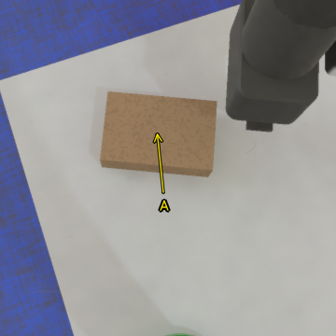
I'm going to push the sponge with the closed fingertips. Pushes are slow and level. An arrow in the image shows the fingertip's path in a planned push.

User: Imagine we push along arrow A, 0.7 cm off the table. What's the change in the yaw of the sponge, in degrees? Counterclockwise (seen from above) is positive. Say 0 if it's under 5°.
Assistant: 0
